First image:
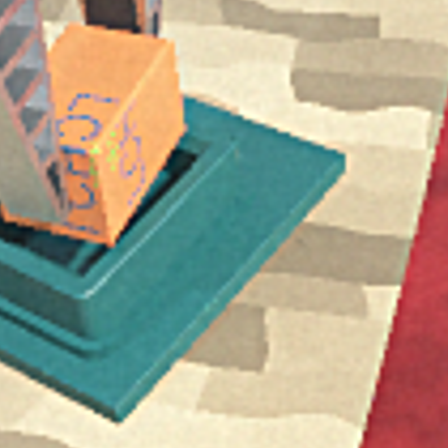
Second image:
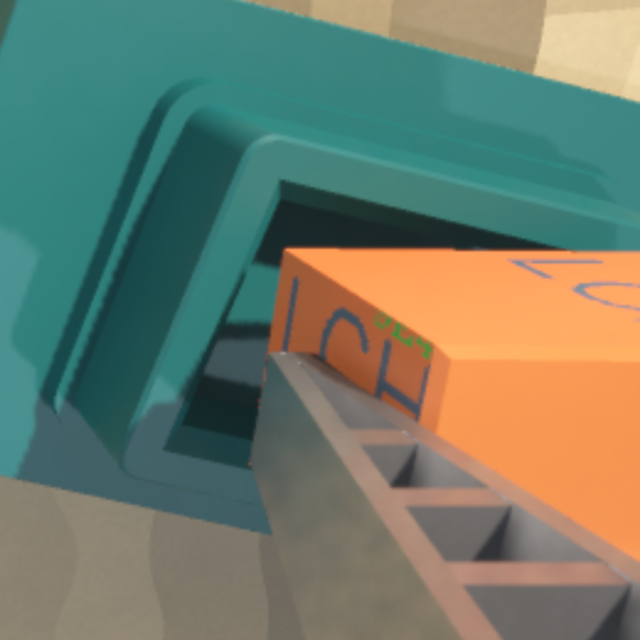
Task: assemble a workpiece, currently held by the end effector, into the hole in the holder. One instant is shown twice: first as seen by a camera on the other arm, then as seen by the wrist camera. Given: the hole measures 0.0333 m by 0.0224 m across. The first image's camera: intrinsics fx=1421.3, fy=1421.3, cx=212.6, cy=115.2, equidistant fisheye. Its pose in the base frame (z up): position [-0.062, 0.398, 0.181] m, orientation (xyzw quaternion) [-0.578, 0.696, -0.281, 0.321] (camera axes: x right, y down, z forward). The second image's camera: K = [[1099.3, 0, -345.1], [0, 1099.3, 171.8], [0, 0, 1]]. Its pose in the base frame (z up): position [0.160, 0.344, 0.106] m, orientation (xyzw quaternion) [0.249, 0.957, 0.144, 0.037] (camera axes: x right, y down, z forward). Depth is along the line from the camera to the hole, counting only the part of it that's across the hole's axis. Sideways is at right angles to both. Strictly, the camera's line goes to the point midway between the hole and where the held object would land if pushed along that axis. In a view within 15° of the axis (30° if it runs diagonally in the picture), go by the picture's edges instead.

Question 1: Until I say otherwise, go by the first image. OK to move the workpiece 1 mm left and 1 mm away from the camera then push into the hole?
Not yet. Swing the workpiece's tail end 3° left, pivoting on its leading end. Turn it 14° clockwise, as seen from its tail end. Then make that move, and push it straight in.

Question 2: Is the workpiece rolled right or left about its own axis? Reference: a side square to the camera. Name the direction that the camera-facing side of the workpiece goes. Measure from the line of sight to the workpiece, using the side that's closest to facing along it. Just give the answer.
left
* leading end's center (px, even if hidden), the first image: (97, 176)
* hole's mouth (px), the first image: (90, 183)
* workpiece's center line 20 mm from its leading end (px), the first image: (81, 84)
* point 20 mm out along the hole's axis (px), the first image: (68, 94)
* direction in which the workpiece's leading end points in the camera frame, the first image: [0.08, 0.78, 0.63]
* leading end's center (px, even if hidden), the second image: (445, 358)
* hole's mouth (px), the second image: (416, 366)
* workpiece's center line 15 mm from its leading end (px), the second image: (583, 447)
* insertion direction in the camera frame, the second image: [0.00, -0.29, 0.96]
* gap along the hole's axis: 2 mm
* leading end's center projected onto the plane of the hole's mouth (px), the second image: (426, 345)
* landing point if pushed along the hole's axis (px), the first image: (99, 187)
